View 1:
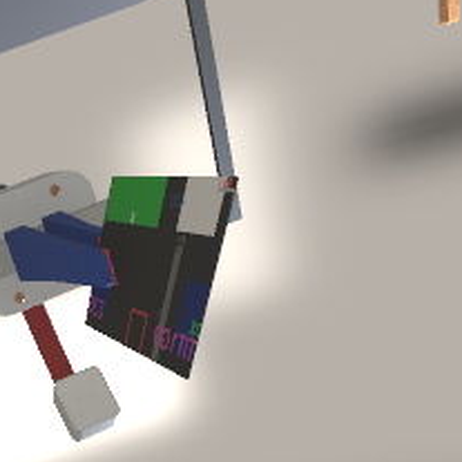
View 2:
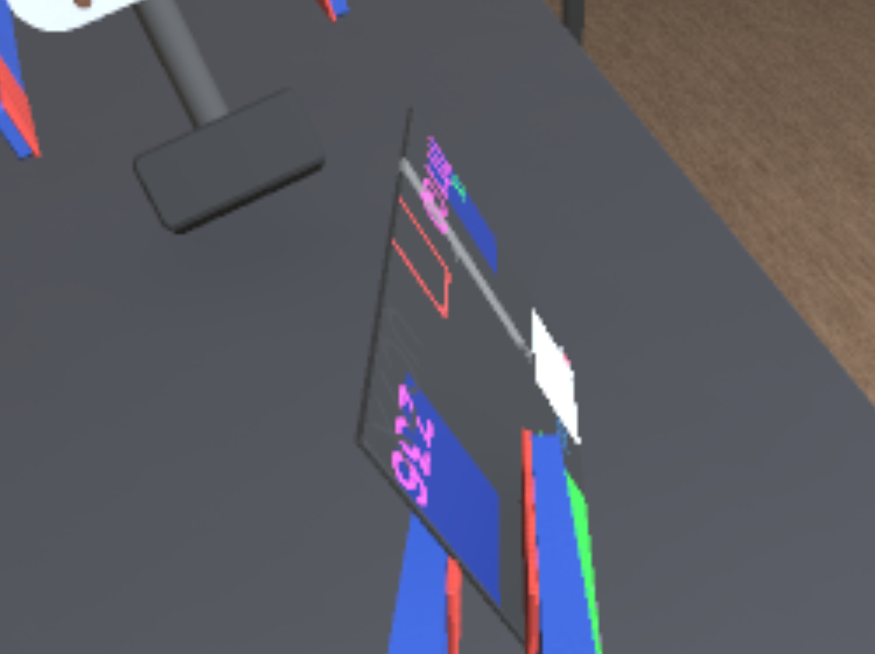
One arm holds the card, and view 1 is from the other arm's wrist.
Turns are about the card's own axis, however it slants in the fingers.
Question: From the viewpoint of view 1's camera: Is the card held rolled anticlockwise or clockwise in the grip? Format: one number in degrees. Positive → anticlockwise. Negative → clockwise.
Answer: -30
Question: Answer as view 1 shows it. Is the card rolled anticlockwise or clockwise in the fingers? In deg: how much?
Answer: Clockwise, 30°
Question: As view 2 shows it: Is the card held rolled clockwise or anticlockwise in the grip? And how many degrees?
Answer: Anticlockwise, 30°
